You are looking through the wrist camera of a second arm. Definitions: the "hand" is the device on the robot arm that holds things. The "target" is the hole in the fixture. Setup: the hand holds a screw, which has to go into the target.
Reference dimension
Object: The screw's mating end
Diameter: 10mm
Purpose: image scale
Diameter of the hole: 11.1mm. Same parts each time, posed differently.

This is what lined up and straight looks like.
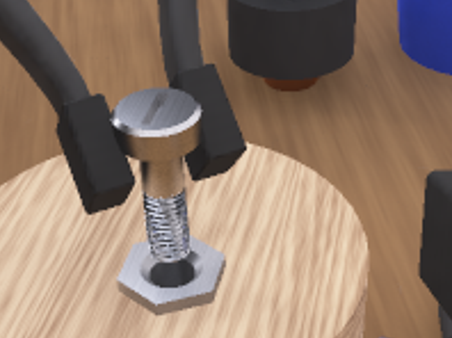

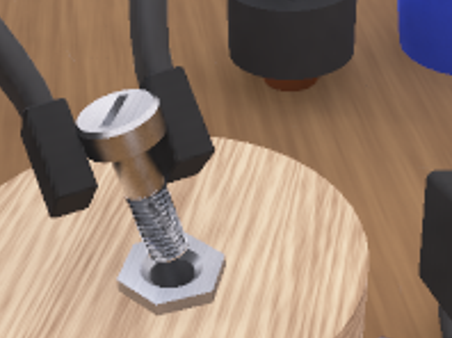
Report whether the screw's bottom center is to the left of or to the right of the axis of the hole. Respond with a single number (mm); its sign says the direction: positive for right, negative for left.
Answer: -0.3
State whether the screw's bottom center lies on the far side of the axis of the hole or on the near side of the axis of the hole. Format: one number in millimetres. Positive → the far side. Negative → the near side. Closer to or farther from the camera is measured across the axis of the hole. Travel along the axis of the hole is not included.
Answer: 0.1
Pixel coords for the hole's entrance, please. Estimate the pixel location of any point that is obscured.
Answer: (171, 266)
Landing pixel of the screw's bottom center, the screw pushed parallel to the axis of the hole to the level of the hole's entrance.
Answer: (170, 266)
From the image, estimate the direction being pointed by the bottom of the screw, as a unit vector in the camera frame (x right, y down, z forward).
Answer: [0.28, 0.76, 0.58]

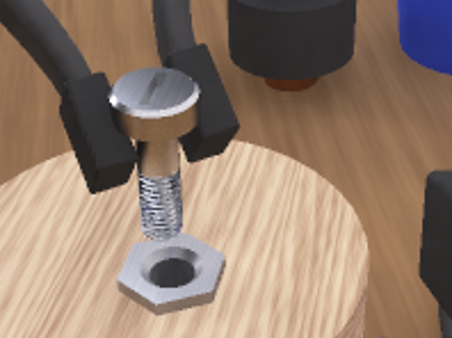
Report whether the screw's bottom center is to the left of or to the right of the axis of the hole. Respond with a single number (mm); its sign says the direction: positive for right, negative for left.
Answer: -1.2
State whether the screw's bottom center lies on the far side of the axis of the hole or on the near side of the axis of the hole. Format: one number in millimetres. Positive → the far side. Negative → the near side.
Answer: 4.2
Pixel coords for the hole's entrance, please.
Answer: (171, 266)
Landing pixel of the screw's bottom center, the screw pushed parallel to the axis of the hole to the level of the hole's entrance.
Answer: (165, 256)
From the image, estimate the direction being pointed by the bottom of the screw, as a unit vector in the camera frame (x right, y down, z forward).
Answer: [0.02, 0.74, 0.67]

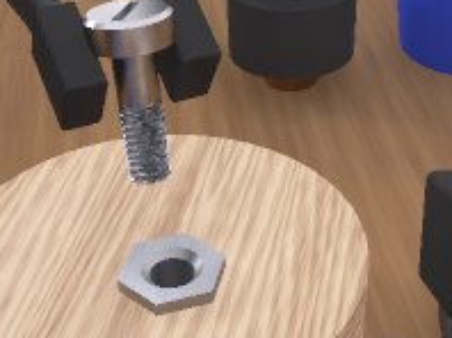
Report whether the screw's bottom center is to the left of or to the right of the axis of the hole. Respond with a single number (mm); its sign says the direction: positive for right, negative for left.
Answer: -2.7
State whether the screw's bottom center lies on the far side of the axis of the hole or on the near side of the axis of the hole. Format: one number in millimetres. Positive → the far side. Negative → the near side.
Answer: 6.8
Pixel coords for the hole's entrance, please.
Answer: (171, 266)
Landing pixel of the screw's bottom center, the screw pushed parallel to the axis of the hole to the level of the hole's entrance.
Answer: (158, 250)
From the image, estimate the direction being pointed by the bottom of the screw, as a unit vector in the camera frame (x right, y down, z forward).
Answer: [0.10, 0.85, 0.52]

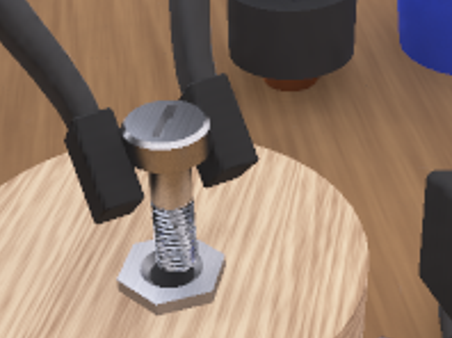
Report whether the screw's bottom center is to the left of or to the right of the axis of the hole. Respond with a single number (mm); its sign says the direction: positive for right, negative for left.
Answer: 1.6
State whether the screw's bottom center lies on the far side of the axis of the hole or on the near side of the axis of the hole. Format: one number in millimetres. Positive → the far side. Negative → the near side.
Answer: 0.0
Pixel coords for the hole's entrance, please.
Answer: (171, 266)
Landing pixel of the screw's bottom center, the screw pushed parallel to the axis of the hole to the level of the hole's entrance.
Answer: (178, 266)
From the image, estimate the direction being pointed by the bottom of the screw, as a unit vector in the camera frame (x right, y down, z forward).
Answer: [0.06, 0.76, 0.65]

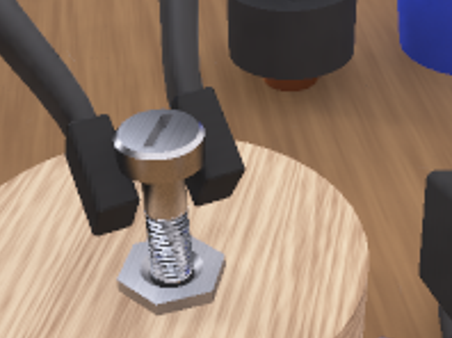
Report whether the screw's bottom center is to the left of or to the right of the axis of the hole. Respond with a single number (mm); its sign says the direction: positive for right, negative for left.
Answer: 0.1
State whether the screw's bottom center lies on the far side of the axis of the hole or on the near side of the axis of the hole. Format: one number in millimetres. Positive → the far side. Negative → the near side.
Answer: -4.0
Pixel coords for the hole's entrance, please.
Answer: (171, 266)
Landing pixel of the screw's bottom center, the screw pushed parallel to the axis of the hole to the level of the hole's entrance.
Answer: (172, 277)
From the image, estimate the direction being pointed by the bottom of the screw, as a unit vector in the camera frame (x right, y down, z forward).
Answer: [0.06, 0.76, 0.65]

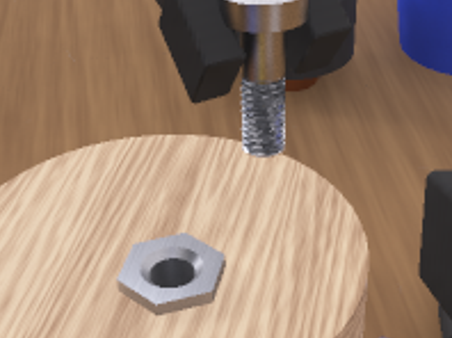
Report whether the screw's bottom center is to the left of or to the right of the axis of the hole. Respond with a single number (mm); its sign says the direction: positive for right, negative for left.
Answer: 23.0
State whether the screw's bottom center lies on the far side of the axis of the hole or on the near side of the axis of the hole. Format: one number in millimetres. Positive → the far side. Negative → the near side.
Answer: 11.4
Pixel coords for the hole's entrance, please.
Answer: (171, 266)
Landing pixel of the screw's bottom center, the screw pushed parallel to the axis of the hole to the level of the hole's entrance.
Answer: (264, 231)
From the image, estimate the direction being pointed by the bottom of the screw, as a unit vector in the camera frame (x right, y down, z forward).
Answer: [0.04, 0.82, 0.57]
